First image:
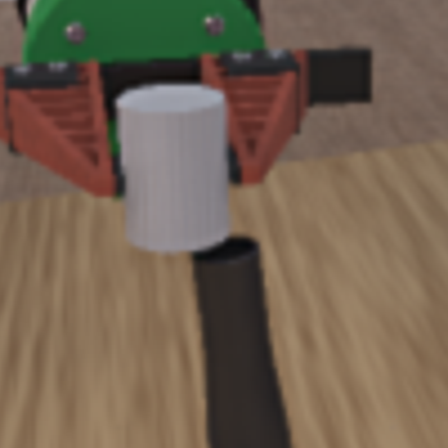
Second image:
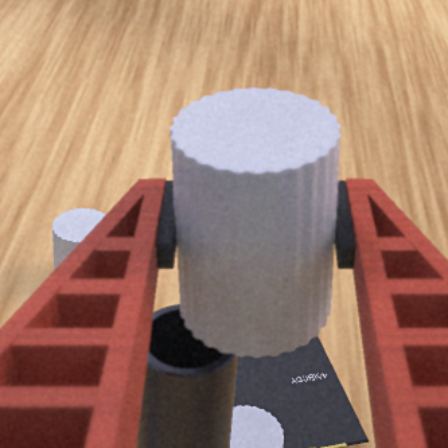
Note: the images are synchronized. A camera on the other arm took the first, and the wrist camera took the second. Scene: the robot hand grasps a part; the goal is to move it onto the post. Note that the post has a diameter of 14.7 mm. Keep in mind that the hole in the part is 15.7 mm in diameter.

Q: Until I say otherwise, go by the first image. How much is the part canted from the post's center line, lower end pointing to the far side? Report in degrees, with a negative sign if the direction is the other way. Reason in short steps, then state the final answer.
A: If it were straight, the part would be seen about 68° from end-on
It's seen about 69° from end-on
Its top leans 69 - 68 = 1° to the far side, so its lower end points to the near side
So: -1
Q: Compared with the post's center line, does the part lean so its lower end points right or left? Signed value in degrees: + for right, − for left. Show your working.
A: Lower end at [178, 233]
20 mm back along its center line: [173, 139]
If it were straight, that would be at [165, 140]
The difference has a component of 7.8 px right
At about 5.06 px/mm, that's 7.8 / 5.06 = 1.5 mm
Its top leans asin(1.5 / 20) = 4° that way, so its lower end points left
So: -4
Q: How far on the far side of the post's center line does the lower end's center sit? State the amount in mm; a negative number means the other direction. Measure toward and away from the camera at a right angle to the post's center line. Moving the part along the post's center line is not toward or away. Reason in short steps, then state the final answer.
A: The first image: lower end at [178, 233], post at [225, 248]
The second image: lower end at [255, 303], post at [187, 337]
Let g be the gap along the axis, d the offset away from the first image's camera, and s the offset to the right in the first image
s ≈ -9.1 mm
In the first image it looks 4.2 mm out along the axis: 0.92 g + 0.38 d + 0.01 s = 4.2
In the second image it looks 5.0 mm out along the axis: 0.73 g - 0.68 d + 0.06 s = 5.0
Solving: g = 5.6 mm, d = -2.2 mm
So: -2.2
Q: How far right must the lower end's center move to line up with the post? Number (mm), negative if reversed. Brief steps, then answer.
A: Lower end at [178, 233], post at [225, 248]
Gap along the axis ≈ 5.6 mm
Pushed straight on, it lands at [181, 258]
Its miss has a component of 44.2 px left
Scale that way ≈ 4.86 px/mm
Offset = 44.2 / 4.86 = 9.1 mm
So: 9.1
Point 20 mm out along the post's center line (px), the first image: [213, 157]
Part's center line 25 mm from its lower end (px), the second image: [255, 150]
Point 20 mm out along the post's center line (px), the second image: [193, 222]
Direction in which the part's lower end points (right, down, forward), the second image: [0.00, 0.87, 0.50]
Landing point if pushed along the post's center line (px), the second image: [252, 332]
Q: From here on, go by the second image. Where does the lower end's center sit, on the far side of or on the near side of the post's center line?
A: Far side
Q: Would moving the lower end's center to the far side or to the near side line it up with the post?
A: Near side
